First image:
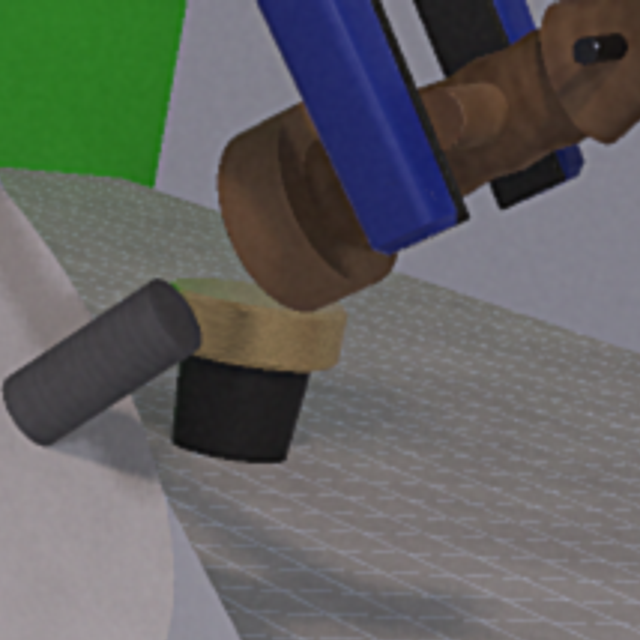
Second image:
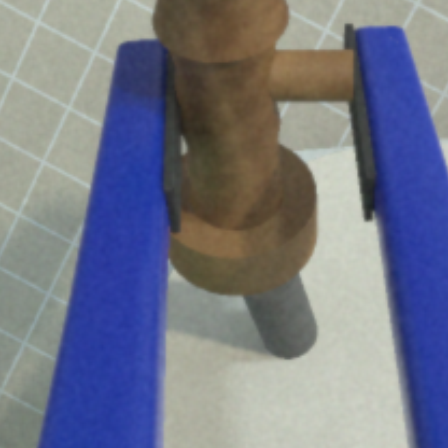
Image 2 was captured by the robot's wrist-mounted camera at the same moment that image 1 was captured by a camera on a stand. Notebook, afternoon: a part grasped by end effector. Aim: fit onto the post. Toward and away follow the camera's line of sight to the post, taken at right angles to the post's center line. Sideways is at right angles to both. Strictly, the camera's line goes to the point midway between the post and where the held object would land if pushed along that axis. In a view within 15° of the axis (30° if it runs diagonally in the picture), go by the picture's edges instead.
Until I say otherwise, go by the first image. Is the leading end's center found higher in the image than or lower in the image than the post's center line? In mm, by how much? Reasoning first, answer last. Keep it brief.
Leading end at [277, 222], post at [175, 314]
Gap along the axis ≈ 15.9 mm
Pushed straight on, it lands at [167, 296]
Its miss has a component of 20.2 px toward the top of the picture
Scale that way ≈ 8.7 px/mm
Offset = 20.2 / 8.7 = 2.3 mm
Final answer: higher, 2.3 mm
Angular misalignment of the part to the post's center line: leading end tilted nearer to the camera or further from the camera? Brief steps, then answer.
If it were straight, the part would be seen about 68° from end-on
It's seen about 59° from end-on
Its back end leans 68 - 59 = 9° nearer to the camera, so its leading end points further from the camera
Final answer: further
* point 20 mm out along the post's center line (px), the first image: [315, 222]
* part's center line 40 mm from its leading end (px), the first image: [584, 72]
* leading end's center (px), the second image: [241, 234]
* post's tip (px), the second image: [265, 271]
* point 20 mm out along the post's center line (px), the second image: [238, 203]
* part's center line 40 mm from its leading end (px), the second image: [220, 16]
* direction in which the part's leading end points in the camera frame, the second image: [0.02, 0.70, 0.72]
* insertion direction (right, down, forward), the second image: [0.16, 0.58, 0.80]
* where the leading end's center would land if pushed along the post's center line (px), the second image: [262, 285]
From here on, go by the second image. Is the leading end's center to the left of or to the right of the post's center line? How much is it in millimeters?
left, 1.3 mm
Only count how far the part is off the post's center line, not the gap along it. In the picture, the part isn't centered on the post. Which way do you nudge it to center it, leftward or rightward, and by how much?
Rightward, 1.3 mm
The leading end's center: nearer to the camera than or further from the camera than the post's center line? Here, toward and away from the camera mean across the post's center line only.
nearer
